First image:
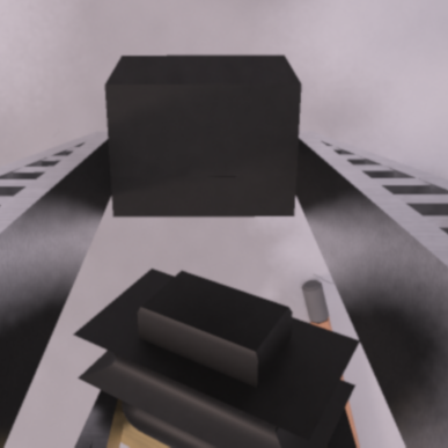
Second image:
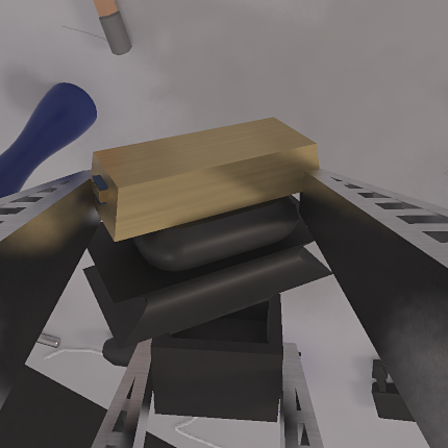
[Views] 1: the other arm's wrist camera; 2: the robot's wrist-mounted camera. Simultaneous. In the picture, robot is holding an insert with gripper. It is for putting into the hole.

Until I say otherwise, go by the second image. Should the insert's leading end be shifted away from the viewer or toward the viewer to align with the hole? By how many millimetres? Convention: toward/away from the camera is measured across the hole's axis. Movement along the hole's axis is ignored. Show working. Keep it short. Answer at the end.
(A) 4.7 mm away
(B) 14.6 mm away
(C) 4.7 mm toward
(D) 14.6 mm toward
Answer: The second image: leading end at [207, 296], hole at [219, 318]
The first image: leading end at [214, 306], hole at [203, 190]
Let g be the gap along the axis, d the offset away from the second image's camera, and s the offset to the right in the second image
s ≈ -3.5 mm
In the second image it looks 5.6 mm out along the axis: 0.72 g + 0.69 d + 0.01 s = 5.6
In the first image it looks 26.0 mm out along the axis: 0.9 g - 0.43 d - 0.03 s = 26.0
Solving: g = 21.8 mm, d = -14.6 mm
So: B
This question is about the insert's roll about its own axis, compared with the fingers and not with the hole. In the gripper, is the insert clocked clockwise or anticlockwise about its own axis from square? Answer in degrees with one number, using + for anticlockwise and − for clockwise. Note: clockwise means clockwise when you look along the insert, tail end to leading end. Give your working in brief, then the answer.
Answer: Across its leading end, its midline runs from [157, 313] to [253, 281]
Square in the fingers, that would run from [154, 297] to [260, 295]
So it's rolled about 25° anticlockwise
So: +25
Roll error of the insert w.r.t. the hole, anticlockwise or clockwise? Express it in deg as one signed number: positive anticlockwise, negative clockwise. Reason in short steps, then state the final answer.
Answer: Across its leading end, its midline runs from [157, 313] to [253, 281]
Matched to the hole, that would run from [155, 294] to [261, 299]
So it's rolled about 31° anticlockwise
So: +31
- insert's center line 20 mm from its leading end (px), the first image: [215, 377]
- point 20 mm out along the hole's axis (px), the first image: [203, 263]
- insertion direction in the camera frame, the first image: [0.00, -0.94, -0.34]
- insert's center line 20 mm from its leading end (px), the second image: [207, 234]
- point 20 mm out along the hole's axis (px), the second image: [220, 267]
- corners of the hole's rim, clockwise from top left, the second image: [174, 295], [268, 301], [269, 343], [166, 337]
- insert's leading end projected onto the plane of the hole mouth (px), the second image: [207, 354]
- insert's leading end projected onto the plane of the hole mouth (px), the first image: [215, 220]
